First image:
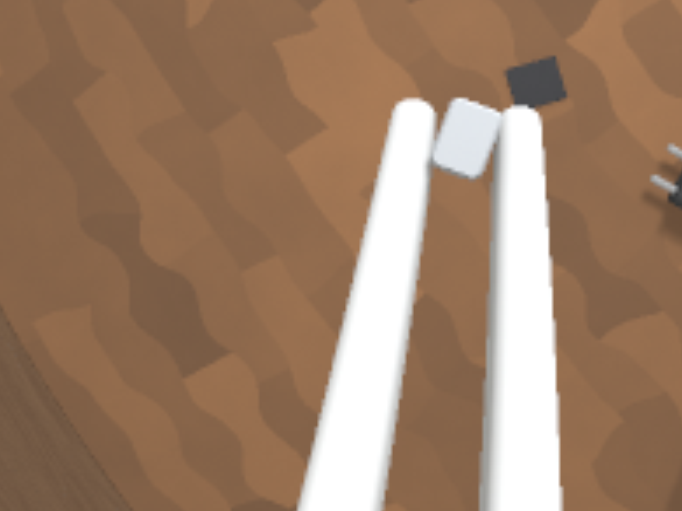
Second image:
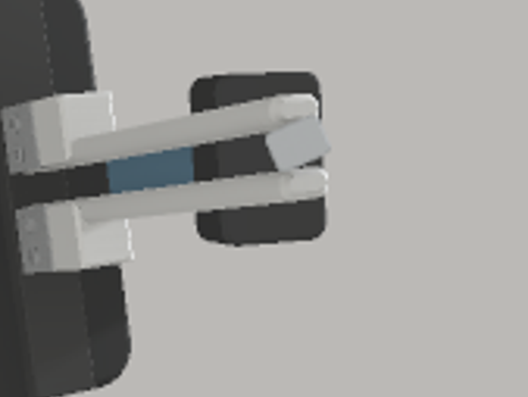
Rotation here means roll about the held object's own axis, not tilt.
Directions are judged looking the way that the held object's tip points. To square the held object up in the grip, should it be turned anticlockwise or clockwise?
Anticlockwise
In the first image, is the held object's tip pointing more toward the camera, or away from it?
Away
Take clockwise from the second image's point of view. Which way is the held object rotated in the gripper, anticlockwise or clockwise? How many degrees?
Anticlockwise, 16°
